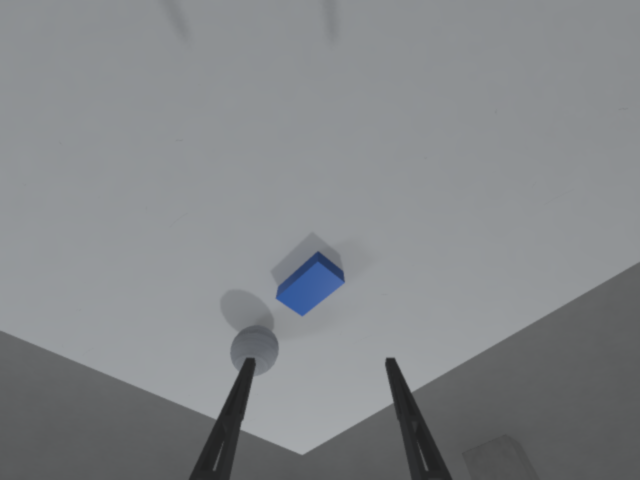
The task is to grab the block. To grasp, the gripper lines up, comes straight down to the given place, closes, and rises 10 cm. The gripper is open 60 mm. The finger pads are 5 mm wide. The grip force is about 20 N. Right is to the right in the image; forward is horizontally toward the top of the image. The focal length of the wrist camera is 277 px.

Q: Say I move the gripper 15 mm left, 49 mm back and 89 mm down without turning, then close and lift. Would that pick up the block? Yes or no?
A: No

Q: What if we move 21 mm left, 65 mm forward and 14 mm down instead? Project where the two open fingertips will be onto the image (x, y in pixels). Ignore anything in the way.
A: (190, 220) and (344, 220)

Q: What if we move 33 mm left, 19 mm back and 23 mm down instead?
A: (209, 347) and (314, 347)

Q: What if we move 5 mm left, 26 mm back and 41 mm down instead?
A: (265, 331) and (359, 331)

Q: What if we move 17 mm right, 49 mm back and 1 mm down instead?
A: (295, 417) and (404, 417)

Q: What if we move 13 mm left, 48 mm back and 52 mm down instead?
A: (259, 340) and (343, 340)

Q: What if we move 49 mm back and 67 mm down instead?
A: (280, 326) and (359, 326)

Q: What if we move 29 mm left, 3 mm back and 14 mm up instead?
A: (180, 395) and (322, 395)

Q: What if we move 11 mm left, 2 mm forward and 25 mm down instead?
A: (243, 317) and (354, 317)
